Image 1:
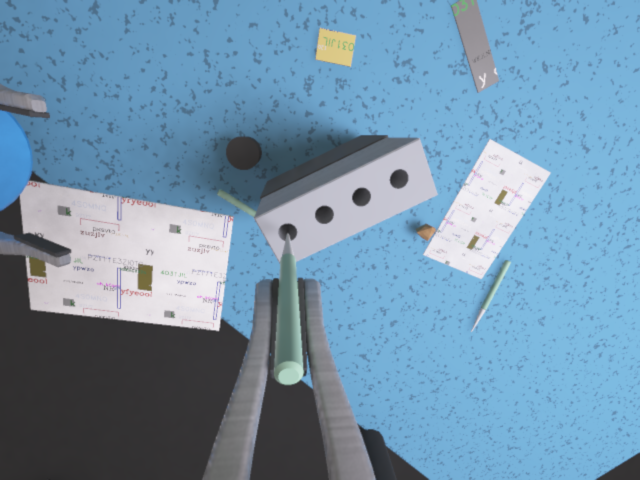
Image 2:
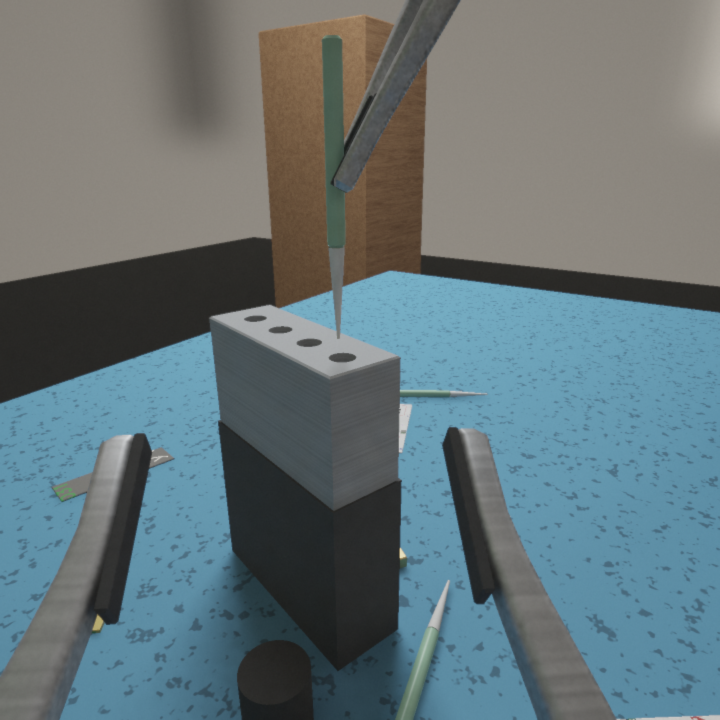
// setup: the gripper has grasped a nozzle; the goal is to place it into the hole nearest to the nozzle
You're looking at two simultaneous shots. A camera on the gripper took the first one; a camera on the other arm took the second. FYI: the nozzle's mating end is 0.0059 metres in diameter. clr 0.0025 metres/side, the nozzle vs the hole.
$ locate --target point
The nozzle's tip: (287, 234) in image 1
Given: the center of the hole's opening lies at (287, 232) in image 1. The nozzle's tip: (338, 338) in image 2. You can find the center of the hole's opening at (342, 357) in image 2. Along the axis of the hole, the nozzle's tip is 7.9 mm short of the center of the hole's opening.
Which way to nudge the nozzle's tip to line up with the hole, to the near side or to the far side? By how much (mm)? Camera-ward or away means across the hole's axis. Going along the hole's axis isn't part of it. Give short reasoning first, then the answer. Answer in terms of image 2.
Image 2: tip at (338, 338), hole at (342, 357)
Image 1: tip at (287, 234), hole at (287, 232)
Let g be the gap along the axis, d the offset away from image 2's camera, and s the offset to the right in image 2
s ≈ -1.4 mm
In image 2 it looks 7.3 mm out along the axis: 0.94 g + 0.35 d = 7.3
In image 1 it looks 0.1 mm across the axis (right is positive): 0.98 d - 0.17 s = 0.1
Solving: g = 7.8 mm, d = -0.1 mm
So: 0.1 mm to the far side
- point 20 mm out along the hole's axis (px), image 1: (287, 244)
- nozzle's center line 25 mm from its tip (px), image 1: (287, 251)
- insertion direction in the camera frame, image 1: [-0.10, -0.33, 0.94]
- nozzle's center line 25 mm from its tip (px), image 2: (337, 273)
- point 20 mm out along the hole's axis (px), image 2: (341, 307)
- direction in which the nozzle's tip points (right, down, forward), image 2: [0.01, 0.93, 0.36]
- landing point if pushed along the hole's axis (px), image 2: (338, 357)
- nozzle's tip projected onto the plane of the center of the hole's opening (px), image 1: (287, 230)
